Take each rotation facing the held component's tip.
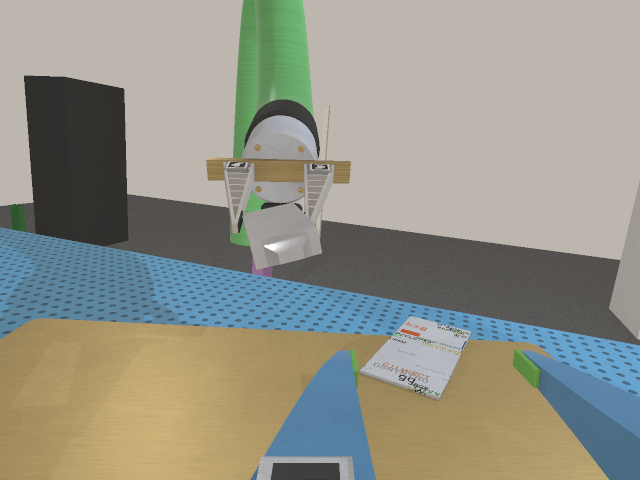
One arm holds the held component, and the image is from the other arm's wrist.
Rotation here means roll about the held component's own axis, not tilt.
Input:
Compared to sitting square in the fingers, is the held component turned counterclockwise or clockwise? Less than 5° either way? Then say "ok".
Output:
Counterclockwise
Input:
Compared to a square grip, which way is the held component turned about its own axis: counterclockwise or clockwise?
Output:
Counterclockwise
